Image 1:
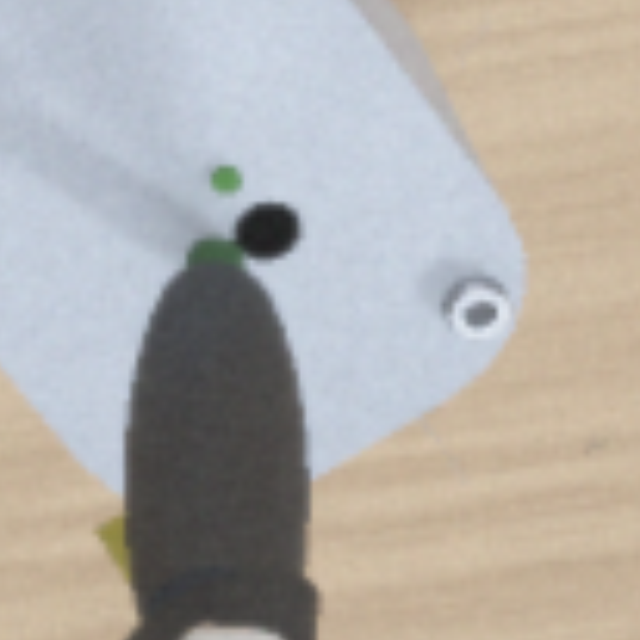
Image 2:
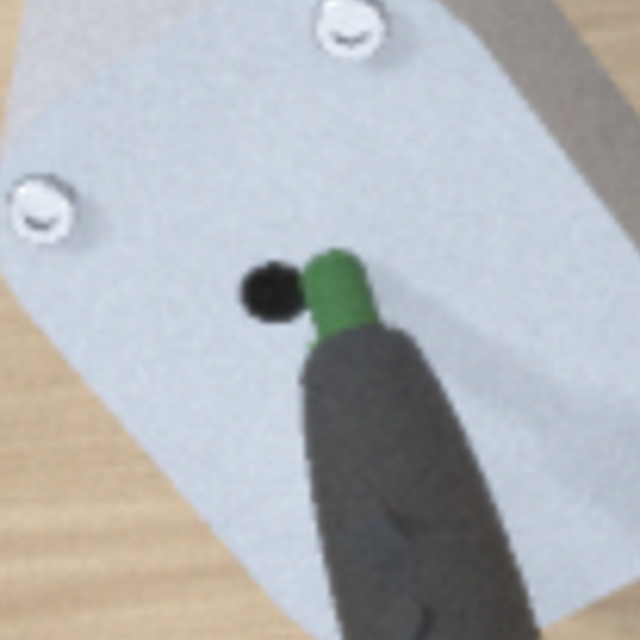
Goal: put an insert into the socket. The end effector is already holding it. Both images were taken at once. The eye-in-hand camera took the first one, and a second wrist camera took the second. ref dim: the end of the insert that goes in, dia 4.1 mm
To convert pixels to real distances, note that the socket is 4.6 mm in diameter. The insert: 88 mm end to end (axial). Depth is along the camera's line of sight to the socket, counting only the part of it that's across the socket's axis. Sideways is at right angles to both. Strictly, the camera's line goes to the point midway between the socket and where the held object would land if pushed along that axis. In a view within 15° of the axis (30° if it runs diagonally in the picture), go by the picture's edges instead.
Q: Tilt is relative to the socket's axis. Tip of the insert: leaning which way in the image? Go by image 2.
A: Left

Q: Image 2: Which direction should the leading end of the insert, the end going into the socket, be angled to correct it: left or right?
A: right

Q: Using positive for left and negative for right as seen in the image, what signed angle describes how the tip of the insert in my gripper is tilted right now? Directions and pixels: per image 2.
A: 11°

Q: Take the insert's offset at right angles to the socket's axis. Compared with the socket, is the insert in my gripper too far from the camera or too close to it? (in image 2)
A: It's too close to the camera.

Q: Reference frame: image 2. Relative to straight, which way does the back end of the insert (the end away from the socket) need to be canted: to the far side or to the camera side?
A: Camera side

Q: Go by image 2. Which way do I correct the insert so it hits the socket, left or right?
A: left
